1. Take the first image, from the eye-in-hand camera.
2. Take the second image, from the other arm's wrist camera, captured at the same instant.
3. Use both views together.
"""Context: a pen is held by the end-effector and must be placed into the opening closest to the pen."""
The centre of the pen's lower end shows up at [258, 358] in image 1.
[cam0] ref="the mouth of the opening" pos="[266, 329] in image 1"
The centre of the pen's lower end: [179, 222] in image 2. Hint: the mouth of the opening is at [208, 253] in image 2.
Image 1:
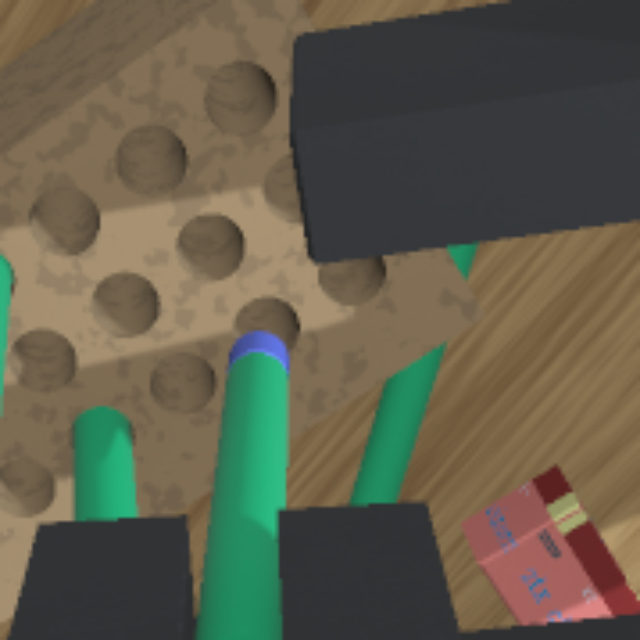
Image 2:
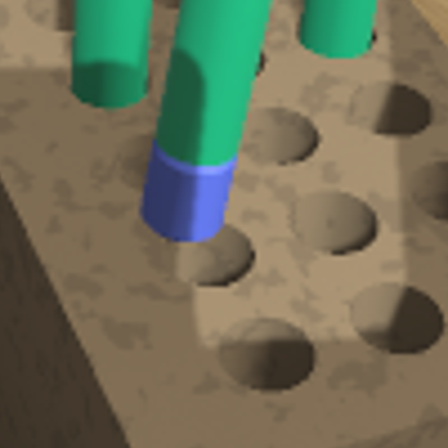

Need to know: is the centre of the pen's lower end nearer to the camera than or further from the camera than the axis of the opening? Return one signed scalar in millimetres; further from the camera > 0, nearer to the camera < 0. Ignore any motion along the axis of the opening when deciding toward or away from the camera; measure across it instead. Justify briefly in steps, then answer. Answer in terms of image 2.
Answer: Image 2: leading end at [179, 222], opening at [208, 253]
Image 1: leading end at [258, 358], opening at [266, 329]
Let g be the gap along the axis, d the offset away from image 2's camera, and s the offset to the right in image 2
s ≈ -3.2 mm
In image 2 it looks 2.7 mm out along the axis: 0.71 g + 0.71 d + 0.01 s = 2.7
In image 1 it looks -2.0 mm across the axis (right is positive): -0.99 d + 0.16 s = -2.0
Solving: g = 2.3 mm, d = 1.5 mm
=> 1.5

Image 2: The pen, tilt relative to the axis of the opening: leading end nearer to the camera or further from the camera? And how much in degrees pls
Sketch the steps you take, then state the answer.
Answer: Leading end at [179, 222]
20 mm back along its center line: [214, 56]
If it were straight, that would be at [194, 67]
The difference has a component of 15.1 px further from the camera
At about 6.77 px/mm, that's 15.1 / 6.77 = 2.2 mm
Its rear end leans asin(2.2 / 20) = 6° that way, so its leading end points nearer to the camera
=> nearer, 6°

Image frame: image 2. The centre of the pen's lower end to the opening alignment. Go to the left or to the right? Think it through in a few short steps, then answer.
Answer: Leading end at [179, 222], opening at [208, 253]
Gap along the axis ≈ 2.3 mm
Pushed straight in, it lands at [177, 238]
Its miss has a component of 31.6 px to the left
Scale that way ≈ 10.03 px/mm
Offset = 31.6 / 10.03 = 3.2 mm
=> right

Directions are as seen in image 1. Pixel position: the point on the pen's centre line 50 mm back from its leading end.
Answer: [248, 499]

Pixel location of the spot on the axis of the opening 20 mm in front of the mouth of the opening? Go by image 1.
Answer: [282, 387]

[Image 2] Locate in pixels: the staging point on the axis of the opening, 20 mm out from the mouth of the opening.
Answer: [225, 100]

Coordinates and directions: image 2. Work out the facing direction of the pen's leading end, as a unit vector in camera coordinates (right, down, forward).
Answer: [-0.17, 0.84, 0.51]

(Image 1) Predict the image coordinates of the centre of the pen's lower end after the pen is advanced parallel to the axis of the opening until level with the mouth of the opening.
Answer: [257, 352]
